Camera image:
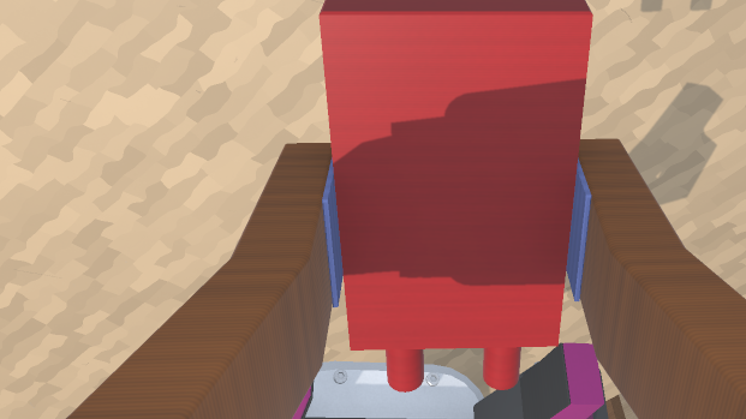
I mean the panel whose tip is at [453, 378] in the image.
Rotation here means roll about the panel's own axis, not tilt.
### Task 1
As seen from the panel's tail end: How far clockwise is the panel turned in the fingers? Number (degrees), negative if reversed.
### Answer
1
